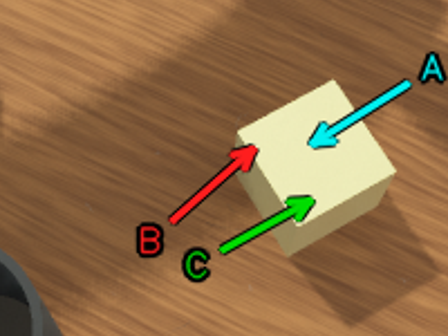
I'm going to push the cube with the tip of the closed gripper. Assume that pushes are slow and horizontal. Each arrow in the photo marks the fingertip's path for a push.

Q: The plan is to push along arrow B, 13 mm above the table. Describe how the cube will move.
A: It slides, and turns clockwise by about 35° (seen from above).
